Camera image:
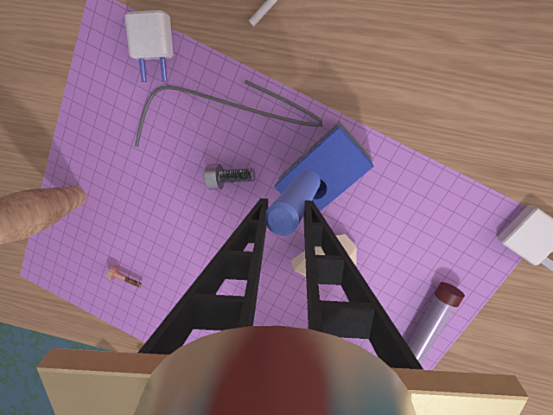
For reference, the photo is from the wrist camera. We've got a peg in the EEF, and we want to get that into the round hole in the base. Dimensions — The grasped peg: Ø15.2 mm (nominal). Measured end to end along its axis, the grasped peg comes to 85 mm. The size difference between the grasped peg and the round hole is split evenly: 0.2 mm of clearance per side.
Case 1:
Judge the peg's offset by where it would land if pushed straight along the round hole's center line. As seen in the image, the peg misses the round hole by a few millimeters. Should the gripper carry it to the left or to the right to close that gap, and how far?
To the right, 3 mm
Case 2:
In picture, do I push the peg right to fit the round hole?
Yes
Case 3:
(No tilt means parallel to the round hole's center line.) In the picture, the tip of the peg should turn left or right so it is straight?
left
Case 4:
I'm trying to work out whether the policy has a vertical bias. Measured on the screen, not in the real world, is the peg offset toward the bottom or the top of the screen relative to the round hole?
Top
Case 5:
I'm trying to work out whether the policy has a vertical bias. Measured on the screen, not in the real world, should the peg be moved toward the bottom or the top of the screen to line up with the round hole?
Bottom
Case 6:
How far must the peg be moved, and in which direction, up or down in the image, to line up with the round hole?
11 mm down
